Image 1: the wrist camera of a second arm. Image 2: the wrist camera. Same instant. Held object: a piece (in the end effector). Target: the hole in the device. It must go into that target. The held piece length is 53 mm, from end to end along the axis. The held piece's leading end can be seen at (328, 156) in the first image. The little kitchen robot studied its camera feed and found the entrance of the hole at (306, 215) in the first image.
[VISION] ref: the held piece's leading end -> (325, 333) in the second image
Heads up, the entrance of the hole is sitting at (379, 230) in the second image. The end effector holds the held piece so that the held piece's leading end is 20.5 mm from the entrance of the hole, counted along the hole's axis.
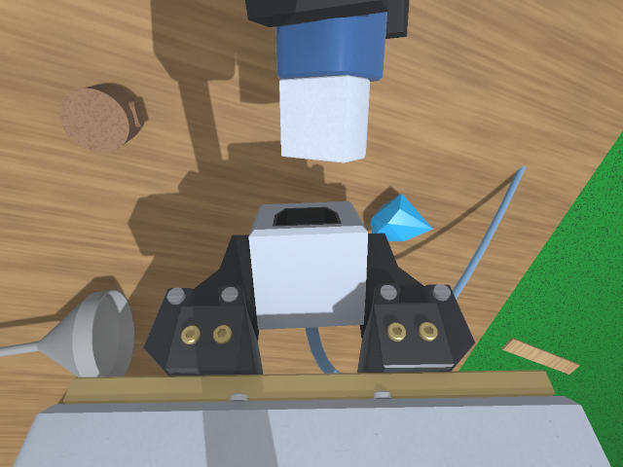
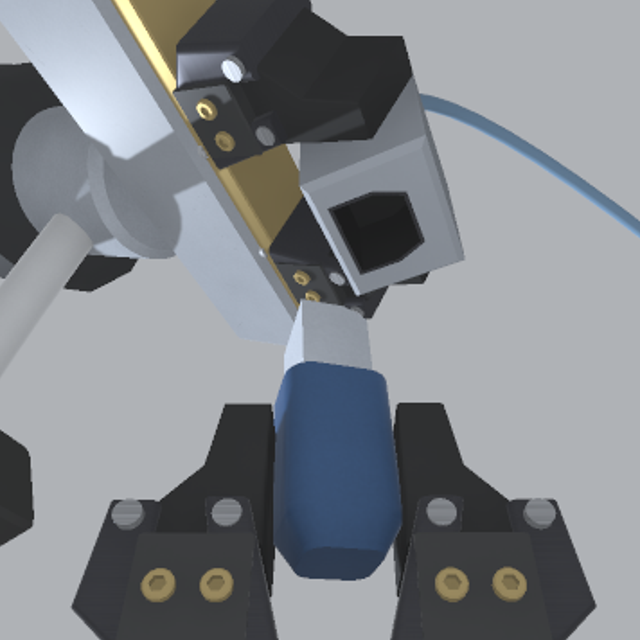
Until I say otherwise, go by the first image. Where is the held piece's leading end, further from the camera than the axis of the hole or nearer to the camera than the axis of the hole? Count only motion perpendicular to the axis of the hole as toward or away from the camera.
nearer

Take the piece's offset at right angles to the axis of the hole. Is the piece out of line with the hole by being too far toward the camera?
Yes

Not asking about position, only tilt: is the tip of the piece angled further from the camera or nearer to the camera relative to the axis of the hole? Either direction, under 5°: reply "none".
none

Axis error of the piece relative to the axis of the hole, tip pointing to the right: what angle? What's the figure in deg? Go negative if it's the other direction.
-1.6

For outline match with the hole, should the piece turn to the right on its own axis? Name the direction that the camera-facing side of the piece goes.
yes

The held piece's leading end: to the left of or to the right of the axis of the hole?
right

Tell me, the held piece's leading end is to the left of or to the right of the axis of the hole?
right
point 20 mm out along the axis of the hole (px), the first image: (304, 150)
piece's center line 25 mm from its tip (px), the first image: (331, 40)
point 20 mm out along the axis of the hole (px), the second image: (386, 290)
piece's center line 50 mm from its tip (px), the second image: (338, 547)
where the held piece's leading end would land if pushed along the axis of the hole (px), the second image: (324, 272)
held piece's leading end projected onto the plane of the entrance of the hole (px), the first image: (329, 234)
